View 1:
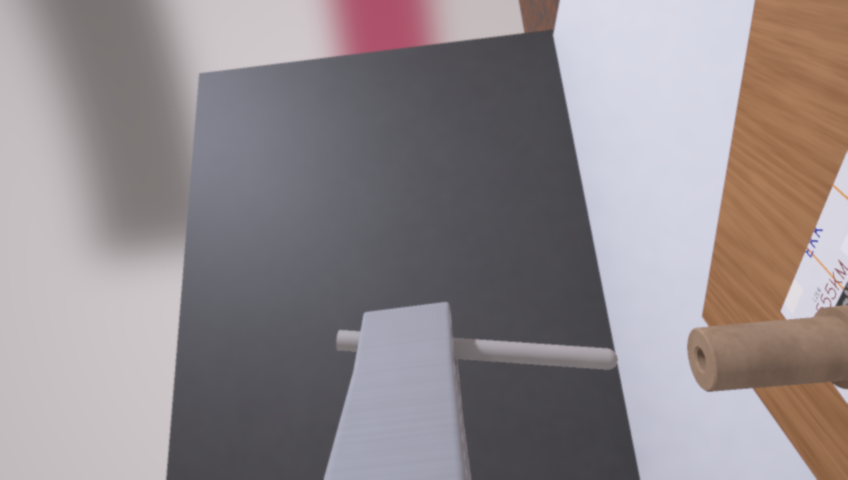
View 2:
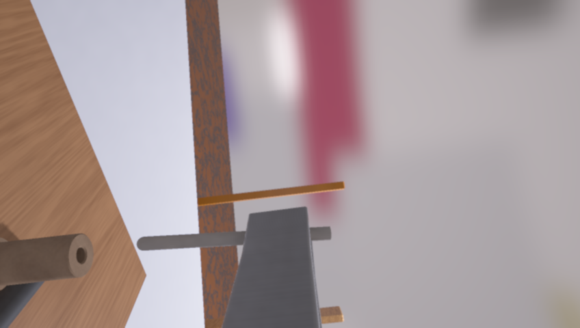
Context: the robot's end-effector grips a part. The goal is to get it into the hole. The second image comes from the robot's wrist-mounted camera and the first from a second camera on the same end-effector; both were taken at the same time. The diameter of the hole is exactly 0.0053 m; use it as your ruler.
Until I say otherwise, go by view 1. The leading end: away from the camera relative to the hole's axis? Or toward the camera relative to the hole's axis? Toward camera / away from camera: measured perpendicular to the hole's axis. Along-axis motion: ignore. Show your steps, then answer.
View 1: leading end at (617, 359), hole at (700, 359)
View 2: leading end at (136, 244), hole at (81, 254)
Let g be the gap along the axis, d the offset away from view 1's camera, and s the offset downward in view 1
s ≈ -1.7 mm
In view 1 it looks 17.8 mm out along the axis: 0.93 g + 0.37 d = 17.8
In view 2 it looks -1.6 mm across the axis (down is positive): -0.99 d - 0.11 s = -1.6
Solving: g = 18.4 mm, d = 1.8 mm
=> away
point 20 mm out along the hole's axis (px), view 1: (613, 367)
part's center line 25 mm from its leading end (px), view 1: (512, 352)
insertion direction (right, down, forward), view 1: [0.99, -0.10, -0.06]
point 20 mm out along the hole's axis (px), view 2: (139, 248)
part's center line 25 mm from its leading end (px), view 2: (210, 239)
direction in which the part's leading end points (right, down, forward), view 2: [-0.99, 0.04, -0.10]
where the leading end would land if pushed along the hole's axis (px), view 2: (85, 249)
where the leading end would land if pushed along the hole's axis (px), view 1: (695, 352)
